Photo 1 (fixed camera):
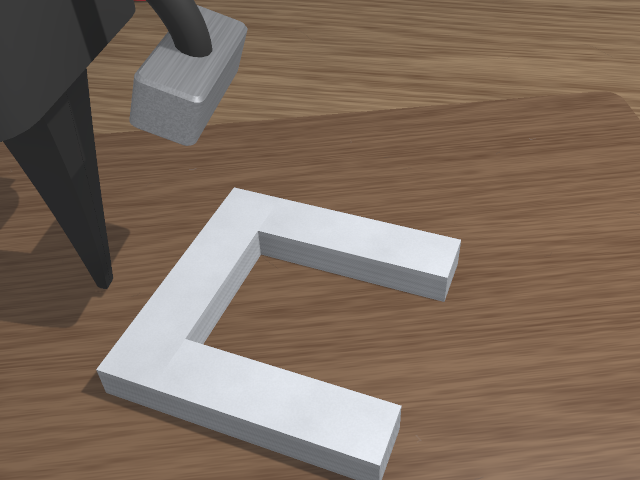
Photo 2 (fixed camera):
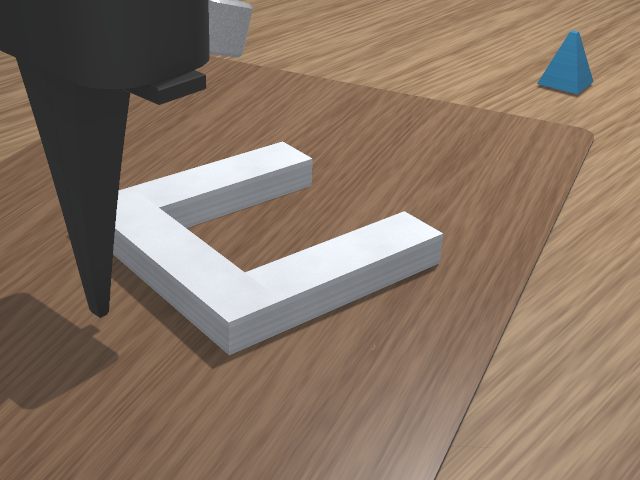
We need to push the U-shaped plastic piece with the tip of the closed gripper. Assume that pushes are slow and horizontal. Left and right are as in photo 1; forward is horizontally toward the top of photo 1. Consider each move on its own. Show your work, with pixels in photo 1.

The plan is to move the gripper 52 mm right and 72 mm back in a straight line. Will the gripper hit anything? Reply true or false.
Path of the gripper's tip: (106, 284) to (186, 402)
Height above the table: 6 mm to 6 mm
After 36 mm, a finger hits the U-shaped plastic piece at (134, 319).
Answer: true

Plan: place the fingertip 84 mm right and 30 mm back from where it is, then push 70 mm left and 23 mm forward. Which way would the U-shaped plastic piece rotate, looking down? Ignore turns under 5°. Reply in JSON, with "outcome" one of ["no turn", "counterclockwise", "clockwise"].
Center of mass: (272, 305)
Path: (264, 325) to (129, 293)
Looking along the push, its line passes 11 mm left of the center of mass.
Pushing on the left turns it clockwise.
Answer: {"outcome": "clockwise"}
